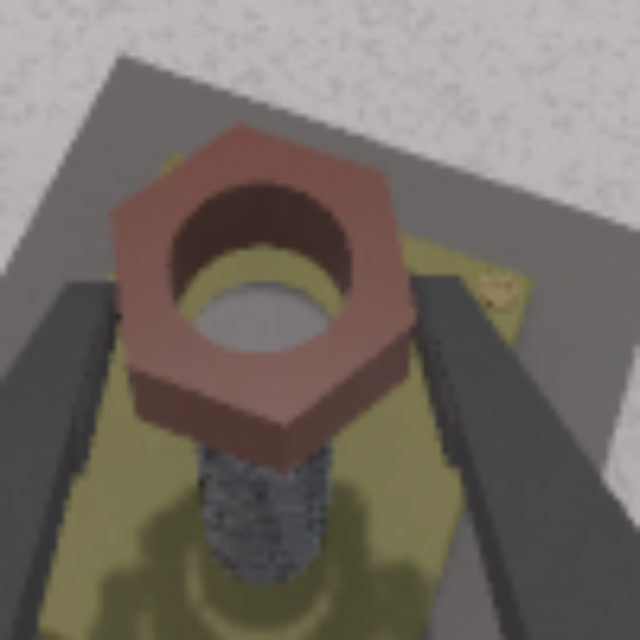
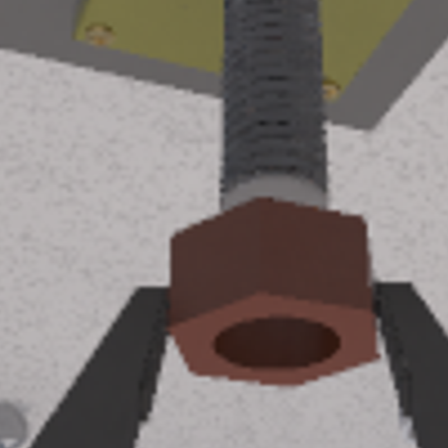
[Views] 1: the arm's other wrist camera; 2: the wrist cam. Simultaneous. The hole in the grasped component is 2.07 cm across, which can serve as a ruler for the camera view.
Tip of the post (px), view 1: [262, 350]
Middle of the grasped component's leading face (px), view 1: [262, 325]
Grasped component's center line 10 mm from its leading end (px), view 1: [261, 291]
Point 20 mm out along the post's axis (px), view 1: [261, 283]
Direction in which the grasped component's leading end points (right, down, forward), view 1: [-0.01, 0.57, 0.82]
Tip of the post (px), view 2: [275, 209]
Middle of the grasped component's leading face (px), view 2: [275, 250]
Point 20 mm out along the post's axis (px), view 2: [276, 314]
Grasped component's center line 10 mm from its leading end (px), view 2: [276, 304]
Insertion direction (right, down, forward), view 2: [-0.03, -0.79, 0.61]
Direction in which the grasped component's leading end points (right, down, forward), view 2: [-0.03, -0.79, 0.61]
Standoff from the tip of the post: 8.4 mm
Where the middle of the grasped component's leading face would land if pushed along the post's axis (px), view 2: [275, 208]
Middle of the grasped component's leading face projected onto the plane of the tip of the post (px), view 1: [262, 352]
